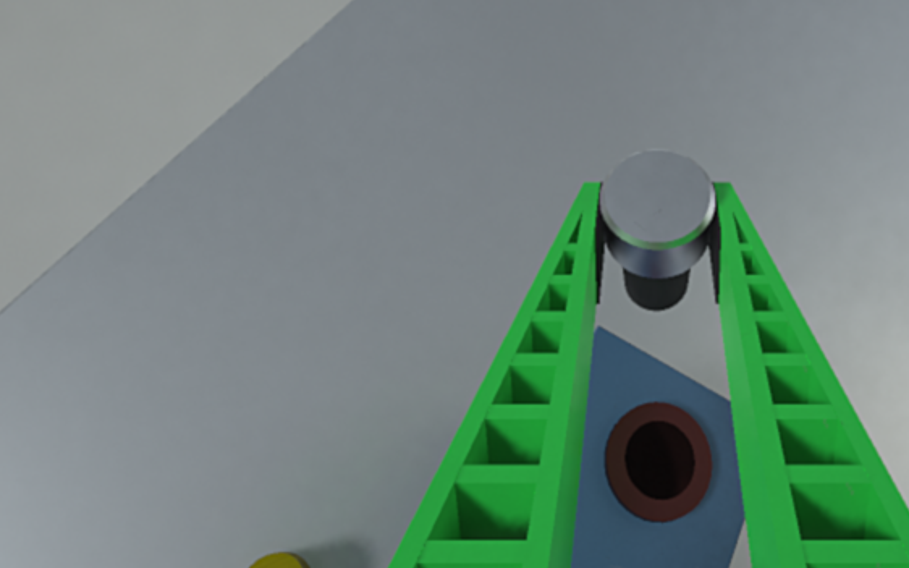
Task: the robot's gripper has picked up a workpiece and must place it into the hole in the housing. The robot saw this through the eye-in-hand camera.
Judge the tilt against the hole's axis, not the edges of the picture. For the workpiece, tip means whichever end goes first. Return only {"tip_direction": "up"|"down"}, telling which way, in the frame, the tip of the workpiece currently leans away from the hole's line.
{"tip_direction": "down"}
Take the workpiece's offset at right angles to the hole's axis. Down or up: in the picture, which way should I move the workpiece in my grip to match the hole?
down
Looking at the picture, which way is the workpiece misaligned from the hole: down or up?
Up
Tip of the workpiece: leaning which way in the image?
Right
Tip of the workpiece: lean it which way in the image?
Left
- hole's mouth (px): [660, 459]
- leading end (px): [656, 280]
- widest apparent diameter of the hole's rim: 80 px
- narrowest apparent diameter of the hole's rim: 70 px
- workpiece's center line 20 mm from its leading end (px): [656, 240]
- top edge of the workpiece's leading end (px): [656, 251]
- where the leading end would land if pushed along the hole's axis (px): [640, 299]
